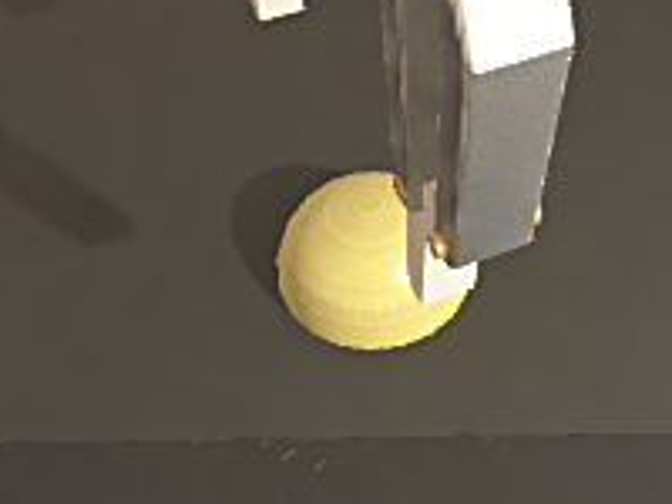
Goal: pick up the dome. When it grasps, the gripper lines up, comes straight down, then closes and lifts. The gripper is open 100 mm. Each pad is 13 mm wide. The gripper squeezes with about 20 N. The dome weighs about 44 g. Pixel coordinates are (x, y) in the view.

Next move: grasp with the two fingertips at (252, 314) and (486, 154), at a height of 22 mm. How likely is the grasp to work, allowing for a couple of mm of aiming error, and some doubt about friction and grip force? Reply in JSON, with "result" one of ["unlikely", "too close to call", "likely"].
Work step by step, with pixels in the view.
Way in: clear.
The fingers overlap it by 11 mm from their tips.
They meet a corner or a slope.
That's too steep for friction to hold.
Answer: {"result": "unlikely"}
